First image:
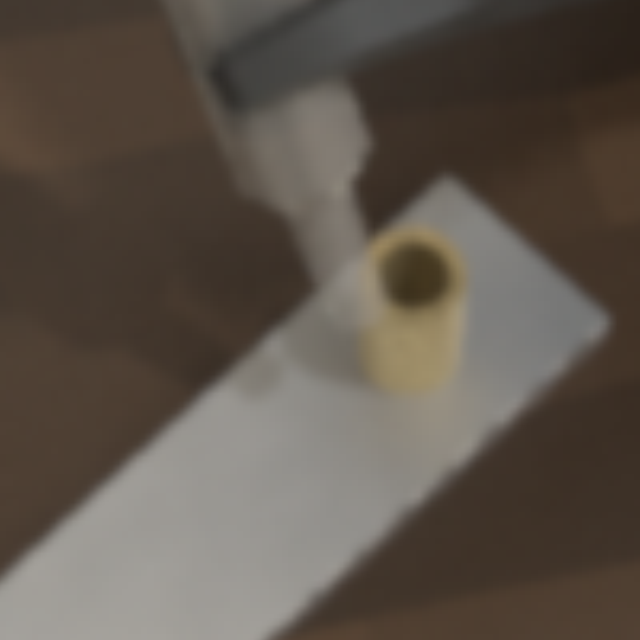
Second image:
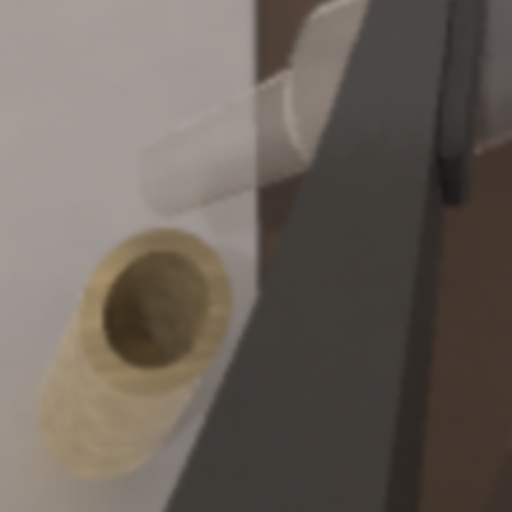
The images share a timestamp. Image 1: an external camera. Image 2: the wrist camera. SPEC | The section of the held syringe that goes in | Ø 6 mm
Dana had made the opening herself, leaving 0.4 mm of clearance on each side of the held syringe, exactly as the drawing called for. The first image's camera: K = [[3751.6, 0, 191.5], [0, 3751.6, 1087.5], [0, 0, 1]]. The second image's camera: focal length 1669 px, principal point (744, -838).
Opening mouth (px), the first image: (413, 275)
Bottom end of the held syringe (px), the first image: (360, 313)
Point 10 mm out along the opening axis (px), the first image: (416, 219)
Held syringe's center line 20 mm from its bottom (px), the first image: (287, 121)
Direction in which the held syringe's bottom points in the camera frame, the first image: [0.33, 0.66, 0.67]
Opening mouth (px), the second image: (157, 308)
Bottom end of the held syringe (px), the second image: (165, 175)
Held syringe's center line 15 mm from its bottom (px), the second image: (341, 101)
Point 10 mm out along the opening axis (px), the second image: (193, 240)
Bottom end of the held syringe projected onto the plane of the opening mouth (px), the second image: (157, 193)
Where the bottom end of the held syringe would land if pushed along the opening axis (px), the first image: (359, 327)
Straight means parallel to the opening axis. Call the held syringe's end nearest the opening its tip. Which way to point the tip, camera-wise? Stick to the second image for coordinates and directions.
Away from the camera.
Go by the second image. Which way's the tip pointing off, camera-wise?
Toward the camera.
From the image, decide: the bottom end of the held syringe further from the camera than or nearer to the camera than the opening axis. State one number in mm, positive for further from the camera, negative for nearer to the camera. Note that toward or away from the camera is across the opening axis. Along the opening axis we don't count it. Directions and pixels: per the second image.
6.0
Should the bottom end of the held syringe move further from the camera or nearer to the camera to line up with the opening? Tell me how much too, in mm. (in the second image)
6.0 mm nearer
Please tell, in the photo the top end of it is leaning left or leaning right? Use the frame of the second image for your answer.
right
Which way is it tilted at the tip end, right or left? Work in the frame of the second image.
left
